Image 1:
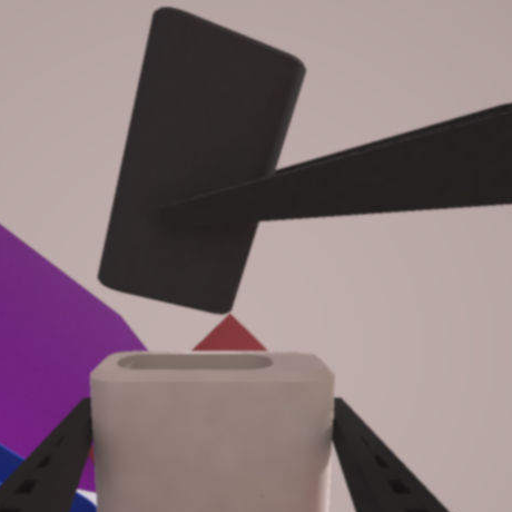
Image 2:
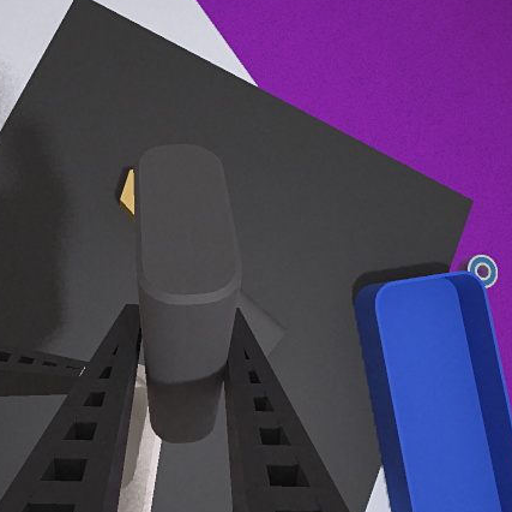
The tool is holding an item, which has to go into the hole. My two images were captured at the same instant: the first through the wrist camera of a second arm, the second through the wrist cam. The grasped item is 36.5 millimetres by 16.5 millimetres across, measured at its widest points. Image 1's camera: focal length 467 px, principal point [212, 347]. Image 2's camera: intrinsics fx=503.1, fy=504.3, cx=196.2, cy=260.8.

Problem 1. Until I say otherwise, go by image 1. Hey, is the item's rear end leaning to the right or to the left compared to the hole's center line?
right
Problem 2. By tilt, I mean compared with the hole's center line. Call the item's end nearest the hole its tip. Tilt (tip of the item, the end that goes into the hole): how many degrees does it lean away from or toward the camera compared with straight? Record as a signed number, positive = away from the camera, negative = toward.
9°
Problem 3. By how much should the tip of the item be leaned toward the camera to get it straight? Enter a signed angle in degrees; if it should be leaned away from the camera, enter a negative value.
9°
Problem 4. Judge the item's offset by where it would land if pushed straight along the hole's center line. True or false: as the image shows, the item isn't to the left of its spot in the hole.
False
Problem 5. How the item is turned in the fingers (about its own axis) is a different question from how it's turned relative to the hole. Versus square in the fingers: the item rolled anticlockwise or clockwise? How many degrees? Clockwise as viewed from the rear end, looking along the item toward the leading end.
anticlockwise, 6°
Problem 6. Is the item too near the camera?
No
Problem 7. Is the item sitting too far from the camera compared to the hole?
Yes
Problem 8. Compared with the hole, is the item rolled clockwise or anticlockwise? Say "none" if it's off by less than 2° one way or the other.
anticlockwise
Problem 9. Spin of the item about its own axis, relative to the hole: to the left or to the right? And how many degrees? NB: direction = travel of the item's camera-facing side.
right, 12°
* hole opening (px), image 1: [195, 361]
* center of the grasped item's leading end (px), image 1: [165, 295]
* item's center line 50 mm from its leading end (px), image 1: [217, 95]
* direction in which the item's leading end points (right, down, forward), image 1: [-0.28, 0.91, 0.31]
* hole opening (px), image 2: [110, 425]
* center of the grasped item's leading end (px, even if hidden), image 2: [179, 374]
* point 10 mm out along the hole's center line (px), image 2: [114, 400]
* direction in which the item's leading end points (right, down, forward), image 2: [-0.04, 0.62, 0.78]
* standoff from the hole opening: 14.6 mm
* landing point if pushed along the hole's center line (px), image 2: [170, 409]
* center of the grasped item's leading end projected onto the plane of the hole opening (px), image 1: [166, 349]
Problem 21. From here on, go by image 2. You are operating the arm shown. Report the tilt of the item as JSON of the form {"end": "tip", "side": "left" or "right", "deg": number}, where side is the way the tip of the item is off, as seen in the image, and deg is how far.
{"end": "tip", "side": "right", "deg": 7}
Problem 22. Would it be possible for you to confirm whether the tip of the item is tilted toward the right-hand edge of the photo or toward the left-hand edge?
It is tilted toward the right-hand edge.
